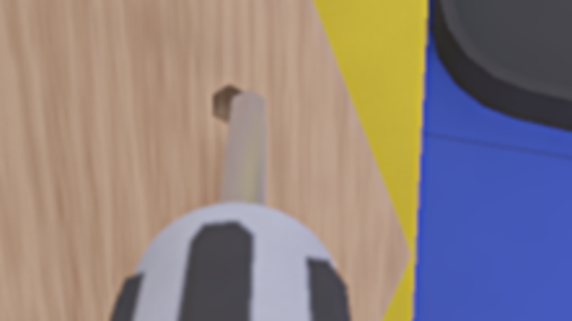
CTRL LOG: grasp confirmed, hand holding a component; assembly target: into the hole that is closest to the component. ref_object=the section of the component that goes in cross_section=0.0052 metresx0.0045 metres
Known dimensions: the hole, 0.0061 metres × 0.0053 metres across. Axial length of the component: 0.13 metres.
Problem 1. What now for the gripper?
Tilt the component's tail end 4 deg right and 4 deg toward the top of the picture, pivoting on its tip. Turn it 3 deg counterclockwise, as seen from its tail end. Move the component 2.2 mm left and 2.3 mm toward the bottom of the picture. Then push it straight in.
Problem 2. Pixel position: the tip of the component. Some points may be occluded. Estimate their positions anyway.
(248, 107)
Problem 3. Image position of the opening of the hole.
(229, 104)
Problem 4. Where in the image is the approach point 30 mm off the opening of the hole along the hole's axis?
(237, 153)
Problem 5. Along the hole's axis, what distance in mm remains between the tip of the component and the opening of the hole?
Can't tell exactly from nearly end-on: probably 5 to 24 mm. A side view would settle it.
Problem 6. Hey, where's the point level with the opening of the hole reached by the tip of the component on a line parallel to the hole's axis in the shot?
(244, 88)
